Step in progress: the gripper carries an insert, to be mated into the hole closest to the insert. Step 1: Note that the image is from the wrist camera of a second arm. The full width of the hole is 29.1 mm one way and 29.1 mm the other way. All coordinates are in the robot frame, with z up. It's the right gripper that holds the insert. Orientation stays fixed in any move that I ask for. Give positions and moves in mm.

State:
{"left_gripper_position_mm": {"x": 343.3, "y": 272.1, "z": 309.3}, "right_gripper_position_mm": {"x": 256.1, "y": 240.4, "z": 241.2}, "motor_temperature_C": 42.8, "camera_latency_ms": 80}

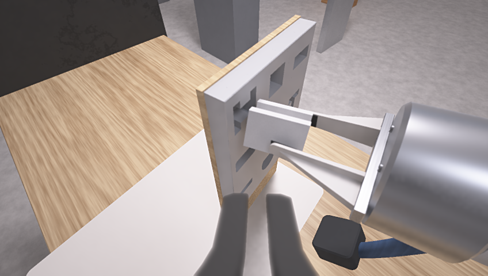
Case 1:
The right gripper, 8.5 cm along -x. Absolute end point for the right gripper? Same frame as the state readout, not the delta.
{"x": 171.1, "y": 240.4, "z": 241.2}
